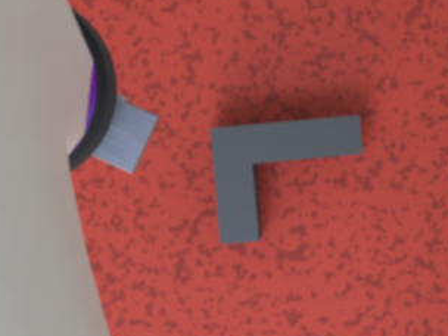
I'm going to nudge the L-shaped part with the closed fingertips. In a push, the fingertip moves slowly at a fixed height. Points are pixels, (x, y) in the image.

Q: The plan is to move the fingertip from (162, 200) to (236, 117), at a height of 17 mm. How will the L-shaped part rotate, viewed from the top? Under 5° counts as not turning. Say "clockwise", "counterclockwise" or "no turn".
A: clockwise
